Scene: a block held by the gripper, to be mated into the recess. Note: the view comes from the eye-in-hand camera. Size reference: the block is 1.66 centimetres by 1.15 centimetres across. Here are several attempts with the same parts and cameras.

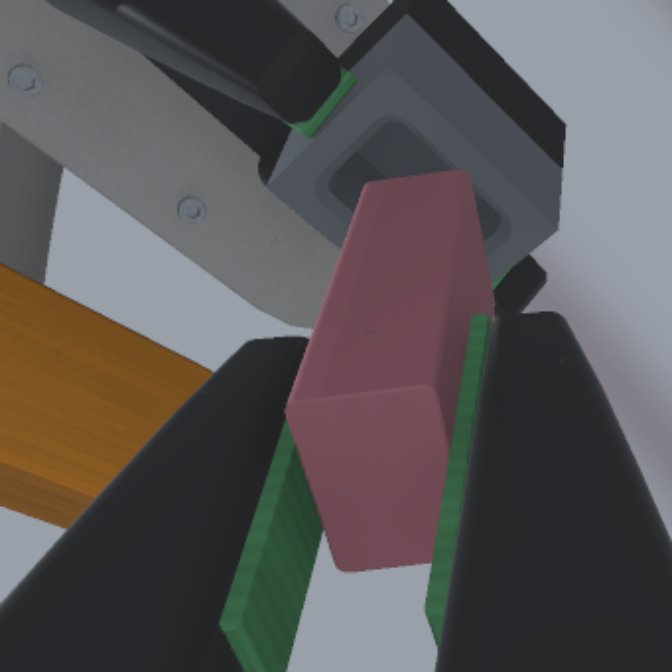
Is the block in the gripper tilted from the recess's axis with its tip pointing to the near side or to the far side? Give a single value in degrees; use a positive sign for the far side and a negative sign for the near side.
8

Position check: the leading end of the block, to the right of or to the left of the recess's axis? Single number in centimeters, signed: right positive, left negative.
0.29

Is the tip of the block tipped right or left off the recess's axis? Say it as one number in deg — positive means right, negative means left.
0

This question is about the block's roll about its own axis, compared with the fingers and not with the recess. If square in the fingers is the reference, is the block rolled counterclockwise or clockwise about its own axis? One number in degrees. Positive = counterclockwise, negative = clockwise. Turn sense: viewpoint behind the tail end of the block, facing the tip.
0

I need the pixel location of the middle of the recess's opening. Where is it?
(414, 208)

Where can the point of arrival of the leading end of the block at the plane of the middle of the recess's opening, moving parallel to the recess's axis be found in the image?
(443, 194)

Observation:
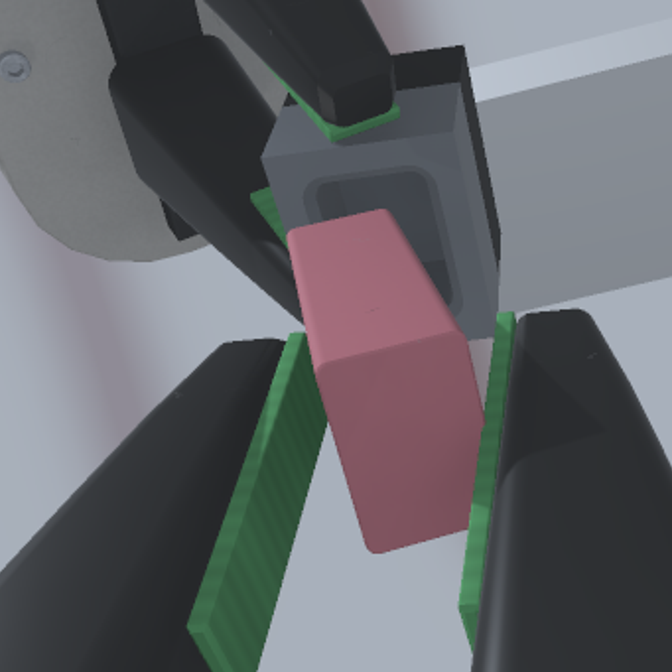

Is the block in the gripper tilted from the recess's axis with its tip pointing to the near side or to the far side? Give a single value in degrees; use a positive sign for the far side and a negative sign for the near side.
17

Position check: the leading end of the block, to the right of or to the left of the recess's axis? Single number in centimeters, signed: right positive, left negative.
-0.22

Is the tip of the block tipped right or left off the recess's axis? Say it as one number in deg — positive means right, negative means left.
-9

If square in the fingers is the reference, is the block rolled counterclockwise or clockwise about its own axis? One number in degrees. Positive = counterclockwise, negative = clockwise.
3

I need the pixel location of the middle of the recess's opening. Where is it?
(385, 252)

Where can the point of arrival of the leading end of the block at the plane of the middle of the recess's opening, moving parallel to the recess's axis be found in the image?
(366, 248)

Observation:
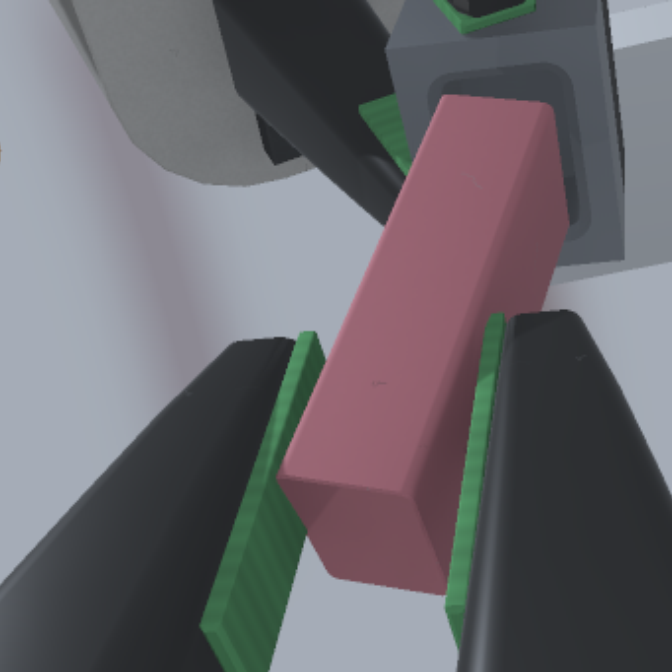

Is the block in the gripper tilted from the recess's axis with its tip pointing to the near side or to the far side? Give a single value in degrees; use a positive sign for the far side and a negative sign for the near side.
-19

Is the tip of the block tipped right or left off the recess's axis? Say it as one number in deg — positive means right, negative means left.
8

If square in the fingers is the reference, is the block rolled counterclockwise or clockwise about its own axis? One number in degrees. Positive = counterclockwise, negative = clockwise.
-3

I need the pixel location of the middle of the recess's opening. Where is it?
(512, 161)

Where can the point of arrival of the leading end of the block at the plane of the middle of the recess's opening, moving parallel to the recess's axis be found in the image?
(512, 137)

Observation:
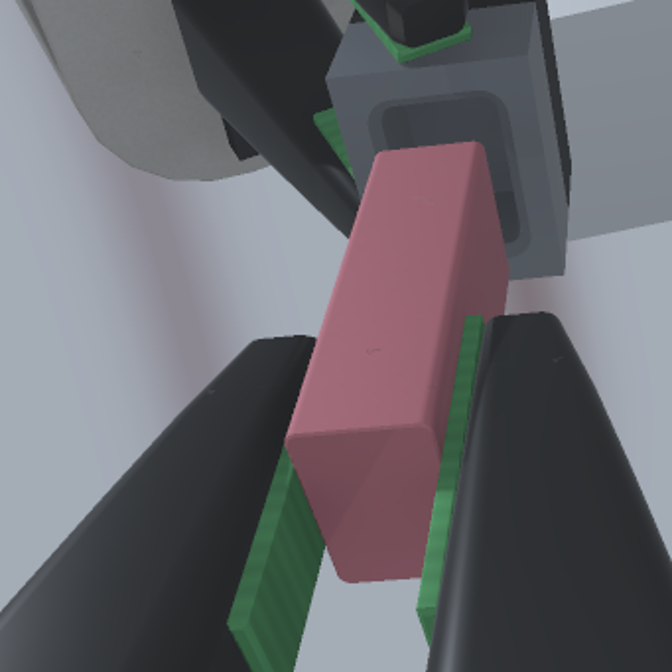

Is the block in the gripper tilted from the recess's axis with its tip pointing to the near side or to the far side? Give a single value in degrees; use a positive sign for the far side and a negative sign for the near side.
0

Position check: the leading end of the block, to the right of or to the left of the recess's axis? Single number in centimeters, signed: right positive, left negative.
0.00

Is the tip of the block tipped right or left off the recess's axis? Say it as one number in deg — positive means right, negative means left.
0

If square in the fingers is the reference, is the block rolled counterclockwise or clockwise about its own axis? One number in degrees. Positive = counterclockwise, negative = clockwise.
0

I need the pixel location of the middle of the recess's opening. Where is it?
(452, 183)

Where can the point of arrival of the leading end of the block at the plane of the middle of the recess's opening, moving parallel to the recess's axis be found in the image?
(452, 183)
